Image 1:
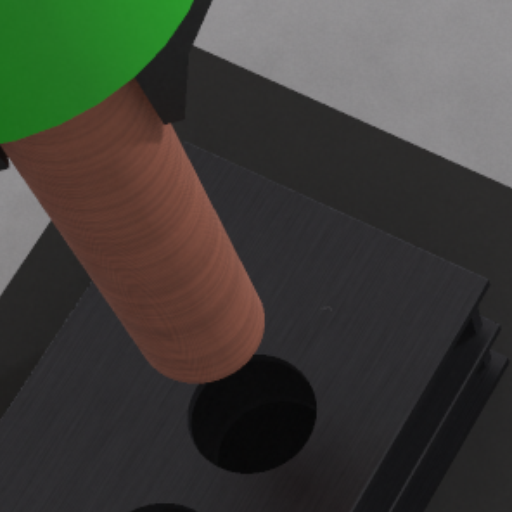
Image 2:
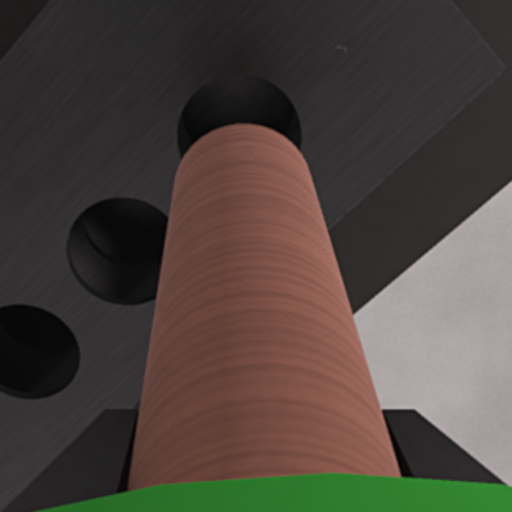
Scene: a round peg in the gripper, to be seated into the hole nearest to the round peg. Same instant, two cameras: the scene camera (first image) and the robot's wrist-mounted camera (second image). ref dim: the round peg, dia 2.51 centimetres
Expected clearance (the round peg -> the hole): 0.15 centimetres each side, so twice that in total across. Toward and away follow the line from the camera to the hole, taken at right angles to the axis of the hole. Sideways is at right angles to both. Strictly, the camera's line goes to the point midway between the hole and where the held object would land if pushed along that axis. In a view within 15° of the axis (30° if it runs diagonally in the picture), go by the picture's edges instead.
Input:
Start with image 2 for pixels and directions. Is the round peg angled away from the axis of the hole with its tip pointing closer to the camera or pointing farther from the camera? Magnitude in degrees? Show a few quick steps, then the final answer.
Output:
Tip at (242, 193)
50 mm back along its center line: (251, 320)
If it were straight, that would be at (251, 320)
The difference has a component of 0.1 px farther from the camera
At about 6.89 px/mm, that's 0.1 / 6.89 = 0.0 mm
Its back end leans asin(0.0 / 50) = 0° that way
So: 0°
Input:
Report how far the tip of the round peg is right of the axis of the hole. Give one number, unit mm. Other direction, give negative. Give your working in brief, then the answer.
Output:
Tip at (242, 193), hole at (239, 138)
Gap along the axis ≈ 41.5 mm
Pushed straight in, it lands at (239, 132)
Its miss has a component of 0.4 px right
Scale that way ≈ 4.46 px/mm
Offset = 0.4 / 4.46 = 0.1 mm
So: 0.1
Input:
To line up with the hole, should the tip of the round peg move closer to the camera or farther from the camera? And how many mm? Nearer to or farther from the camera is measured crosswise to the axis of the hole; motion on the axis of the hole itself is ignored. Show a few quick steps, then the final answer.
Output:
Image 2: tip at (242, 193), hole at (239, 138)
Image 1: tip at (201, 324), hole at (252, 413)
Let g be the gap along the axis, d the offset away from image 2's camera, and s the offset to the right in image 2
s ≈ 0.1 mm
In image 2 it looks 9.6 mm out along the axis: 0.26 g + 0.96 d = 9.6
In image 1 it looks 19.7 mm out along the axis: 0.45 g - 0.88 d - 0.15 s = 19.7
Solving: g = 41.4 mm, d = -1.2 mm
So: 1.2 mm farther
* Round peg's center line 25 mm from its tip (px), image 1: (165, 265)
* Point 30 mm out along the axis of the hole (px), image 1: (217, 355)
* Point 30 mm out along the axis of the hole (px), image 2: (241, 180)
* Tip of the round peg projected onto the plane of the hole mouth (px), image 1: (250, 407)
